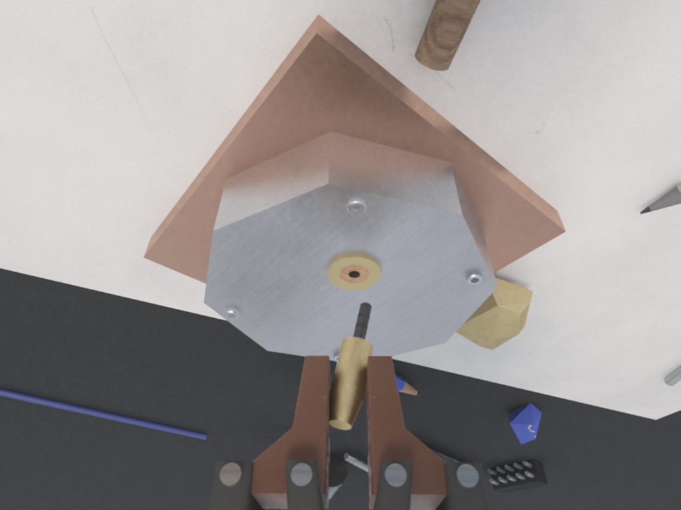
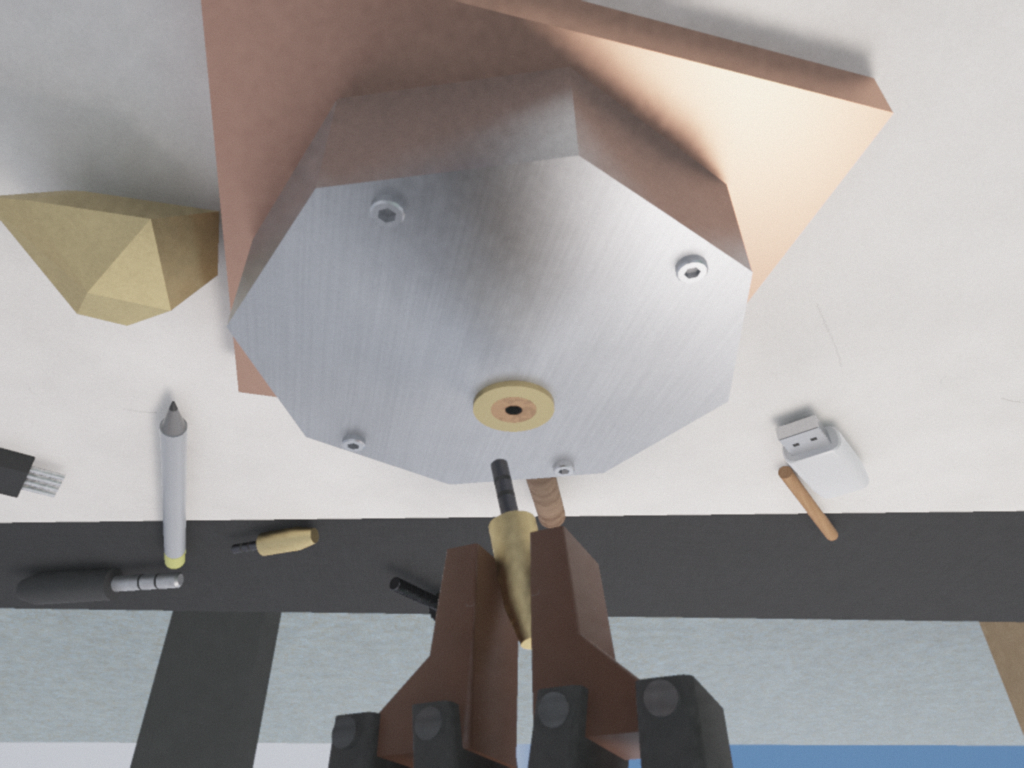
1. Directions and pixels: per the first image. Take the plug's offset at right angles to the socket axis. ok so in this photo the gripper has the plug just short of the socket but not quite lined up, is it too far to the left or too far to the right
too far to the right
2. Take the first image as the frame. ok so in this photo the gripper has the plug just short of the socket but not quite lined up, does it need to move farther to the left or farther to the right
farther to the left
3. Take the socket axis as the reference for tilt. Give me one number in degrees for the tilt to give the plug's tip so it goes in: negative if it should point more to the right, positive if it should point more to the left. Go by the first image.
+12°
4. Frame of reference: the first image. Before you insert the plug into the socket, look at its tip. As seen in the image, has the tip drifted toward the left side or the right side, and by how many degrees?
The right side, 12 degrees
